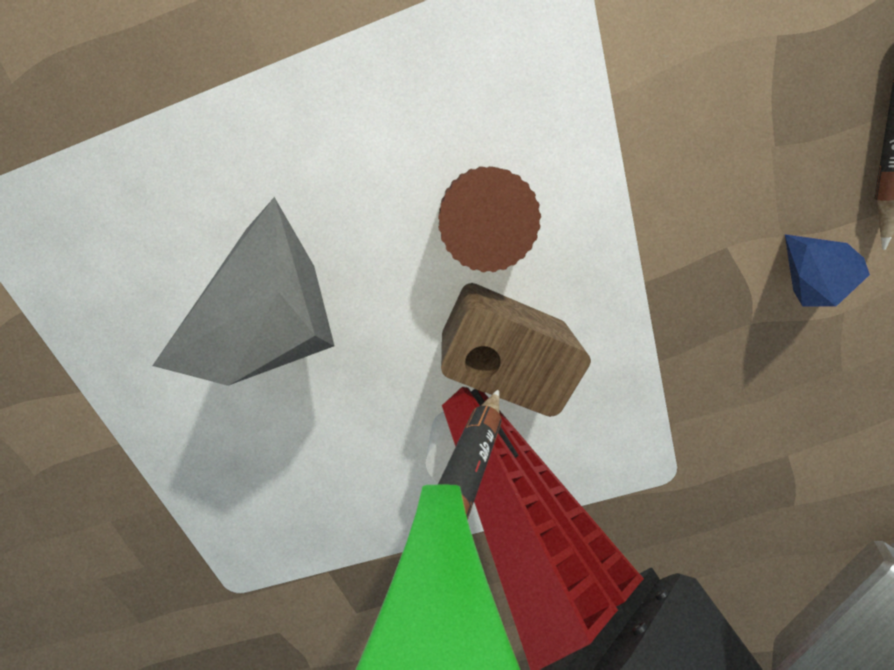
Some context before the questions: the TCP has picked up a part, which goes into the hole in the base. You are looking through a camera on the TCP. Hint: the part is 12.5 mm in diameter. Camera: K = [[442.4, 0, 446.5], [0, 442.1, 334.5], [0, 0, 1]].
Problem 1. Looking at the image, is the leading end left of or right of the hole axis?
Right
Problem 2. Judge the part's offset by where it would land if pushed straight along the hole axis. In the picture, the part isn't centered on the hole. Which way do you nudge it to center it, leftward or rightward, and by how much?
Leftward, 3.9 mm
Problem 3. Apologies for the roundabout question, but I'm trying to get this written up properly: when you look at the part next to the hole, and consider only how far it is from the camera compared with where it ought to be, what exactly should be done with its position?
Move it closer to the camera
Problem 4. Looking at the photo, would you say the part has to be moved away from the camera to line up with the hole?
No
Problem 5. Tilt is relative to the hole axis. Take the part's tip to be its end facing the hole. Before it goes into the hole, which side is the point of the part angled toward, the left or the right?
It's angled toward the right.
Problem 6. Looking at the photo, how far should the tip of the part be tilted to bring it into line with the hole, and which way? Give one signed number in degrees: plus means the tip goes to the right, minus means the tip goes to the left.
-17°
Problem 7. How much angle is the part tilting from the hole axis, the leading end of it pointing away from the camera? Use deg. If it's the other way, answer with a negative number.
4
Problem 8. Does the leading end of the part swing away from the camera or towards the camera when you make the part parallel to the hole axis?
Towards
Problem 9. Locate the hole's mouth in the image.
(482, 362)
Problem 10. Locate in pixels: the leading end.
(497, 391)
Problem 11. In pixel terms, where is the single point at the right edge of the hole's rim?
(500, 358)
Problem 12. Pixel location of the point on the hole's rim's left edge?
(465, 365)
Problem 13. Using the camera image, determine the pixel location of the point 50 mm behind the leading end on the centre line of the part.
(470, 456)
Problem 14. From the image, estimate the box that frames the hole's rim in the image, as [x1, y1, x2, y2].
[464, 346, 500, 378]
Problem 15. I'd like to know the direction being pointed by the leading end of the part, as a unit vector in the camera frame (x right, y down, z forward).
[0.29, -0.35, 0.89]
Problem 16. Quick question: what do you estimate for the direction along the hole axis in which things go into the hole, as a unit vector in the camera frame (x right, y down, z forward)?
[0.00, -0.37, 0.93]
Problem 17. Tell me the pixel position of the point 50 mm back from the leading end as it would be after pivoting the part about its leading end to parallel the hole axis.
(513, 461)
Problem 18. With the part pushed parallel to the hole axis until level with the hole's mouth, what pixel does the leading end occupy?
(497, 389)
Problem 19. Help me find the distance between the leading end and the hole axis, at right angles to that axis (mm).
15.5 mm
